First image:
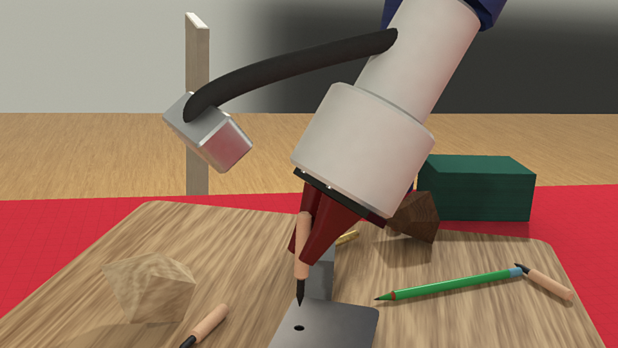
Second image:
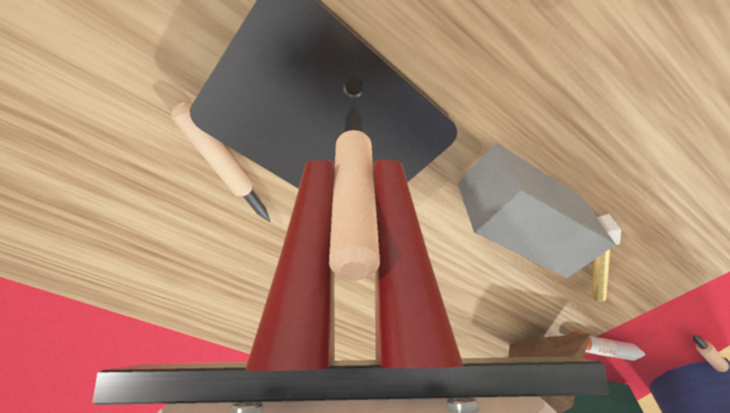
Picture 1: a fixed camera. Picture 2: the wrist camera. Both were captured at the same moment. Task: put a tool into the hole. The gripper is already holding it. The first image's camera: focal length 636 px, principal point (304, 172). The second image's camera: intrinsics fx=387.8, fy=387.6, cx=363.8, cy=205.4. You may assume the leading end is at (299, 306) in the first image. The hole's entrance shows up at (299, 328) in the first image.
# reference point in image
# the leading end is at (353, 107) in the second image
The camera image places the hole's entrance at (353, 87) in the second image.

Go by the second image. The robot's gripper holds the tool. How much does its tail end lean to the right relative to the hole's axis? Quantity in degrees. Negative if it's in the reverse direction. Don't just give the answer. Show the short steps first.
Leading end at (353, 107)
50 mm back along its center line: (354, 213)
If it were straight, that would be at (354, 213)
The difference has a component of 0.0 px to the right
At about 4.59 px/mm, that's 0.0 / 4.59 = 0.0 mm
Its tail end leans asin(0.0 / 50) = 0° that way
So: 0
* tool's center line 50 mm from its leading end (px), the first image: (303, 236)
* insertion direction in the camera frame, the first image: [-0.05, 0.96, 0.29]
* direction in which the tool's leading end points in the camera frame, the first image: [-0.05, 0.96, 0.29]
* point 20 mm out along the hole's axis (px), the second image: (354, 114)
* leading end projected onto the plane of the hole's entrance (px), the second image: (353, 85)
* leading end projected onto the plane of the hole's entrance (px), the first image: (298, 328)
